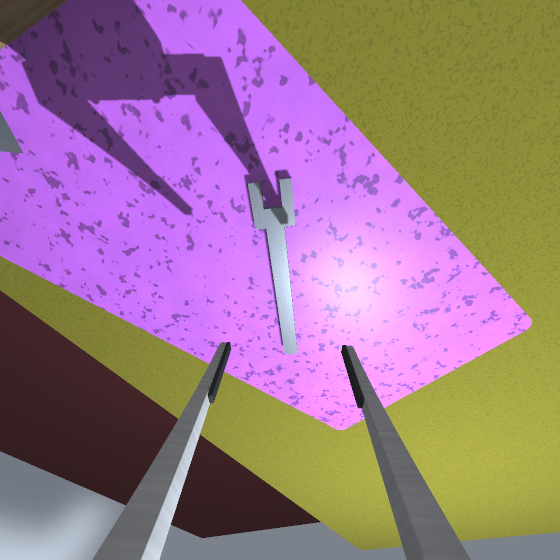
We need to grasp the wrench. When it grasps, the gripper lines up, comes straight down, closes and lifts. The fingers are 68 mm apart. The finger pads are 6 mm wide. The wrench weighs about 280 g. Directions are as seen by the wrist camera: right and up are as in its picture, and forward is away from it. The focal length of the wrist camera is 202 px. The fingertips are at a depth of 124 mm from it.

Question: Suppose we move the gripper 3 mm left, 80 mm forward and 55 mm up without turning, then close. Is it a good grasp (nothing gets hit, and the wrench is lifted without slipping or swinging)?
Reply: Yes

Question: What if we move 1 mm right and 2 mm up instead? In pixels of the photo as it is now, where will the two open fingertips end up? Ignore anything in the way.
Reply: [232, 342] and [343, 345]

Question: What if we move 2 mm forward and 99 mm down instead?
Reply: [231, 500] and [340, 506]
